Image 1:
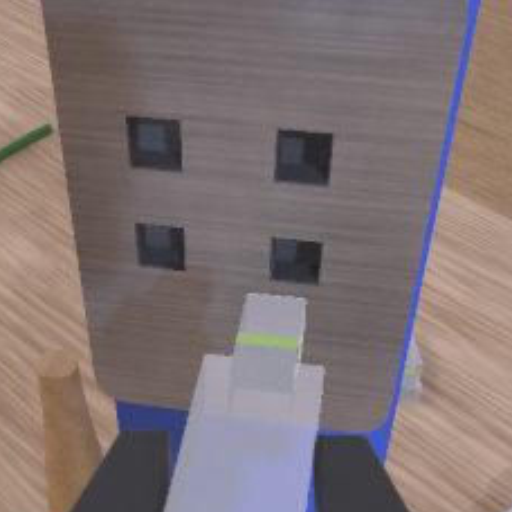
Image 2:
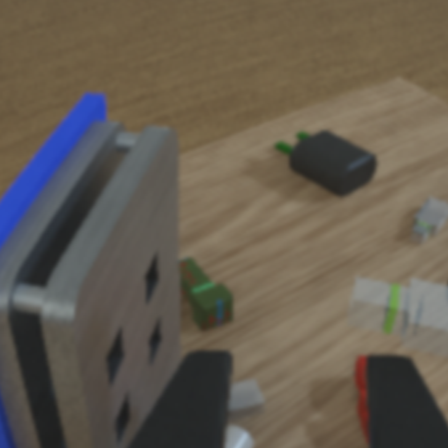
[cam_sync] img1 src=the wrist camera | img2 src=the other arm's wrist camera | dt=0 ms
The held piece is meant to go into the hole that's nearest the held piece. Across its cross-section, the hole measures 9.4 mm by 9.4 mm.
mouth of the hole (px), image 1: (303, 158)
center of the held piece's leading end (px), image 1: (275, 317)
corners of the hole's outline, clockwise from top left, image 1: (278, 130), (332, 135), (327, 185), (275, 180)
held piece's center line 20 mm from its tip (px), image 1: (256, 419)
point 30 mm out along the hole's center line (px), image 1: (278, 256)
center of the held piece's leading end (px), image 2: (351, 300)
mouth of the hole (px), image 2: (152, 278)
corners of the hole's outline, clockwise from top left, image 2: (157, 251), (158, 280), (147, 305), (145, 276)
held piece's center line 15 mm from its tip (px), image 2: (413, 313)
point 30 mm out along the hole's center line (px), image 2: (273, 299)
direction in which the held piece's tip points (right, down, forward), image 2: [-0.98, -0.19, 0.03]
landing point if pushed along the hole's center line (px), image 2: (154, 266)
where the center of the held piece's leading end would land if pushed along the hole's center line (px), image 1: (316, 147)

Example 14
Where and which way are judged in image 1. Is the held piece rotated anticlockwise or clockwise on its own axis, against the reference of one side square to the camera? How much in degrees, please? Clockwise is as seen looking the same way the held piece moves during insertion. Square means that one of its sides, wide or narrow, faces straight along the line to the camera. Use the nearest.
6° anticlockwise

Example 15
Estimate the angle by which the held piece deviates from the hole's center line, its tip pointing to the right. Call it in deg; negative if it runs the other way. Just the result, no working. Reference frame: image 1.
-2

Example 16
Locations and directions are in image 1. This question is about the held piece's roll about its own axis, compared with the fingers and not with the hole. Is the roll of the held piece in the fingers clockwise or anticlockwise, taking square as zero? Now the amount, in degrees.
0°

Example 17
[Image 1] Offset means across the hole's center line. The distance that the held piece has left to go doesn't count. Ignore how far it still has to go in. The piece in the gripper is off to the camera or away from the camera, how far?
To the camera, 2.5 mm.

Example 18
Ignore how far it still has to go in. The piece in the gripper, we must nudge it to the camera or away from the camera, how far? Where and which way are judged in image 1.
Away from the camera, 2.5 mm.

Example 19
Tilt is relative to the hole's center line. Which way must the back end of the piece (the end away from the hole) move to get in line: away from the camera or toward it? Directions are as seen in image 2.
Toward it

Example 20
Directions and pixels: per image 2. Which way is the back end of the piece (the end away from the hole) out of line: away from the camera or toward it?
Away from the camera
